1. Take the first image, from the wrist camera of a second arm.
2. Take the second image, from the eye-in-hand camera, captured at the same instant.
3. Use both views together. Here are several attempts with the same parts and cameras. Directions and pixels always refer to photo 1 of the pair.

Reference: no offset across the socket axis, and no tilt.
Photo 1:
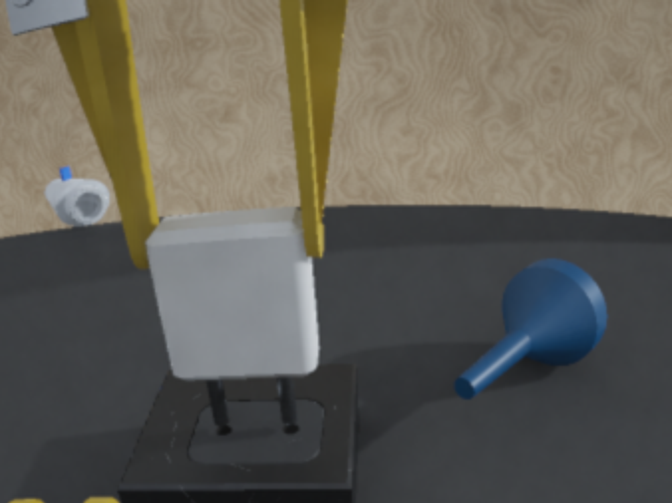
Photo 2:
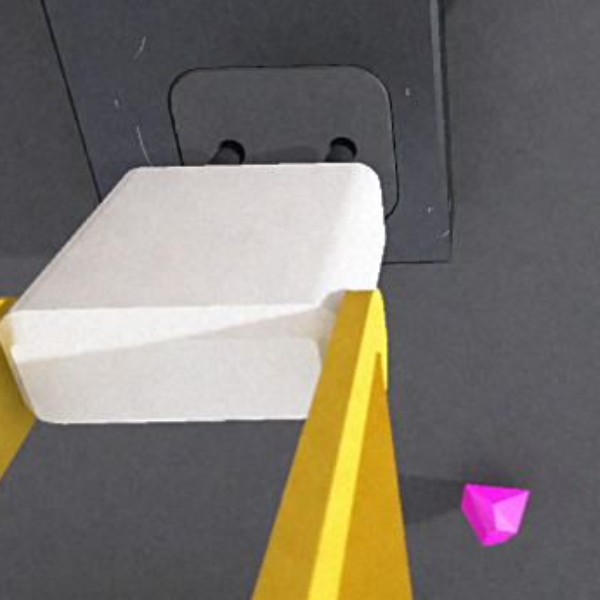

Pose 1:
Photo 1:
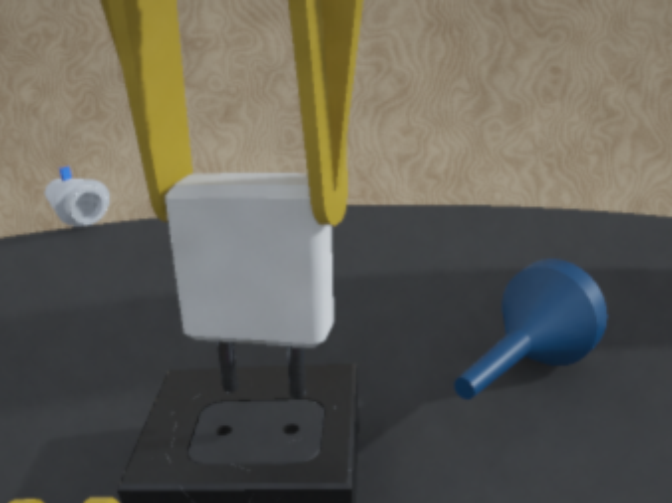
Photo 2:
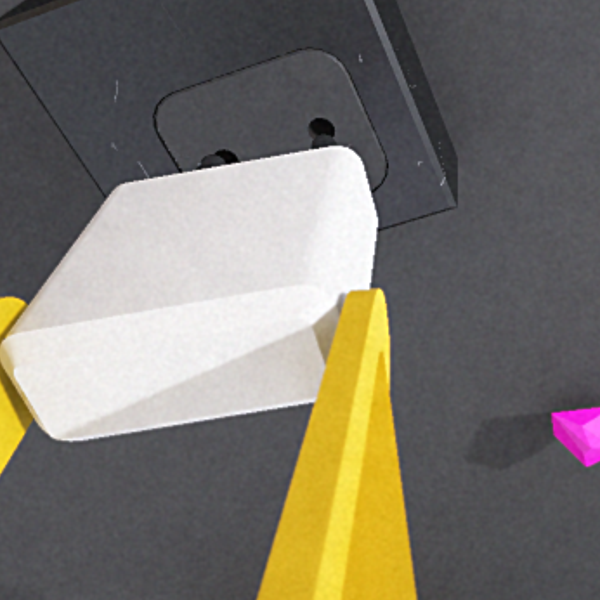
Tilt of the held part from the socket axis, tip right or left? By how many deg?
Left, 2.7°
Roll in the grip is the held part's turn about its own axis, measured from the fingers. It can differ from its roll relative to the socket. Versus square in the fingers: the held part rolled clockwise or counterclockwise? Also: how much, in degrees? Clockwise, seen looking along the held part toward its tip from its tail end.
Counterclockwise, 8.3°
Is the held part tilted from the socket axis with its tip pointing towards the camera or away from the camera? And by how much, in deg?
Towards, 1.3°
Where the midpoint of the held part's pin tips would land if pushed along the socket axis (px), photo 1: [268, 423]

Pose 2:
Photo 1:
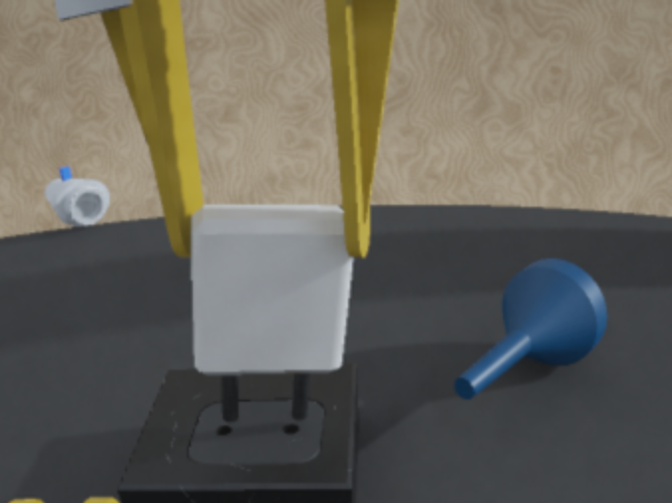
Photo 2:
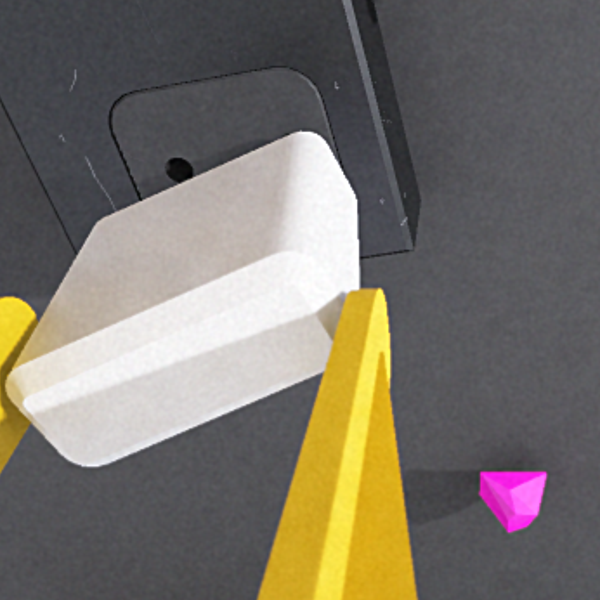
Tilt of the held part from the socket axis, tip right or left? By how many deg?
Left, 8.2°
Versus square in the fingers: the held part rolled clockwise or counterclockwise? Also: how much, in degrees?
Counterclockwise, 20.6°
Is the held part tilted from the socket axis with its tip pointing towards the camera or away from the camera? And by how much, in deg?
Away, 1.5°
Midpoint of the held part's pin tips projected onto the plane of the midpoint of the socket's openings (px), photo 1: [266, 429]

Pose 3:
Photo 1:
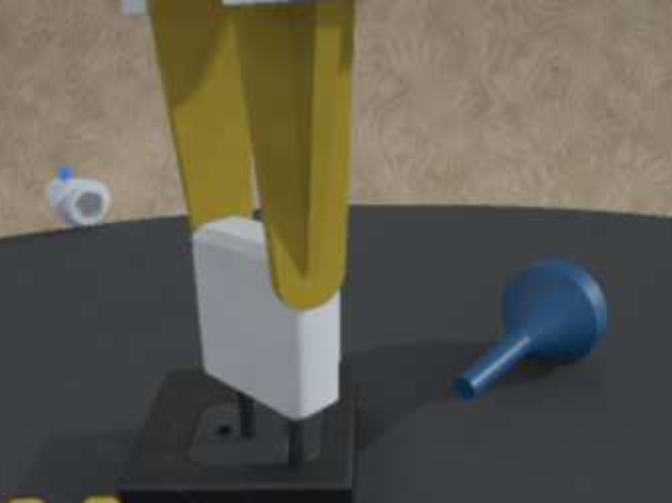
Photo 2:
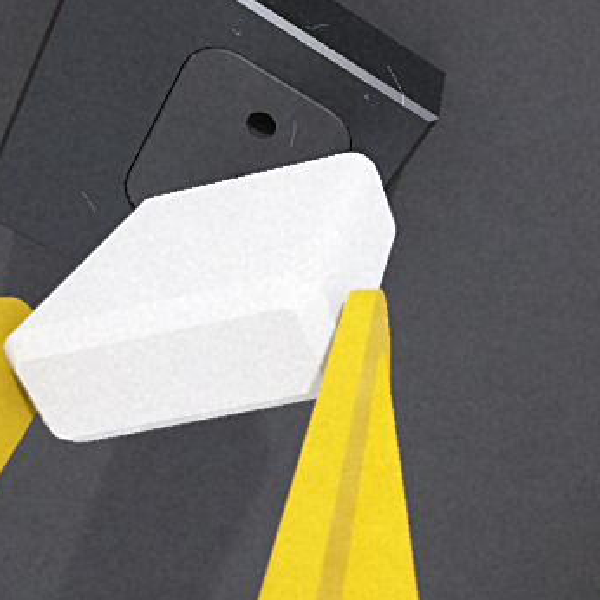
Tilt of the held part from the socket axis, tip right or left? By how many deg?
Left, 4.2°
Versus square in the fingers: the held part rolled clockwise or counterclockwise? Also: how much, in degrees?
Counterclockwise, 12.7°
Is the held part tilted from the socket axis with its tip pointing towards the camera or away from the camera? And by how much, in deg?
Towards, 3.2°
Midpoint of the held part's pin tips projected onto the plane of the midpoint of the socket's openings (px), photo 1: [272, 450]
